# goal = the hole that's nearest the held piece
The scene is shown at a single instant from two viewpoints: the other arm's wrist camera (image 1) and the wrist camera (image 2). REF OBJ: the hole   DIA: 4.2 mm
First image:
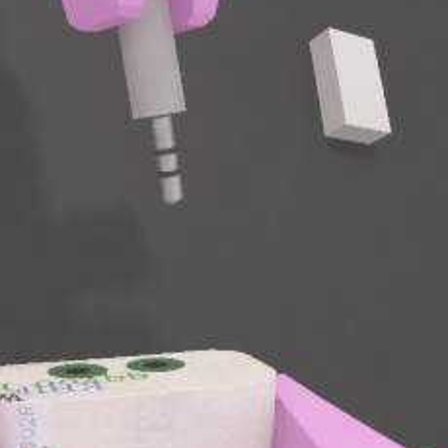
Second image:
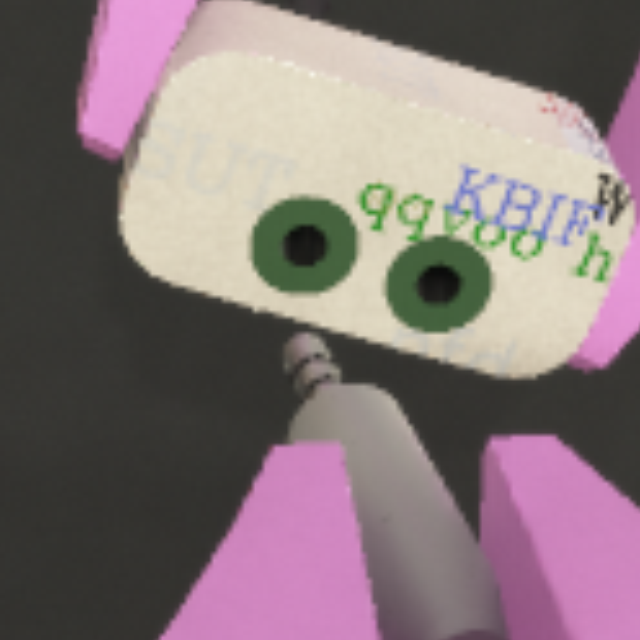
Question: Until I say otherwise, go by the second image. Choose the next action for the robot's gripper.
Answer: Swing the held piece's rear end 9° left, pivoting on its leading end. Move the held piece 1 mm right and 3 mm farther from the camera. Then guide it straight in.
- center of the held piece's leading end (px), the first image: (172, 202)
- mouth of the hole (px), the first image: (155, 364)
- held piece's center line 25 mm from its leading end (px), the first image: (147, 45)
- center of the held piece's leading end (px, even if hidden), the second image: (302, 351)
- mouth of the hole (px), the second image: (304, 246)
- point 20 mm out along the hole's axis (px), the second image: (319, 348)
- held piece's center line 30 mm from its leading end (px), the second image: (406, 552)
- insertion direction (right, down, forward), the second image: [0.00, -0.28, 0.96]
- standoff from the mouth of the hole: 27 mm
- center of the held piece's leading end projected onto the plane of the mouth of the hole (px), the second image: (285, 213)
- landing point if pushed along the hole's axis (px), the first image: (175, 366)
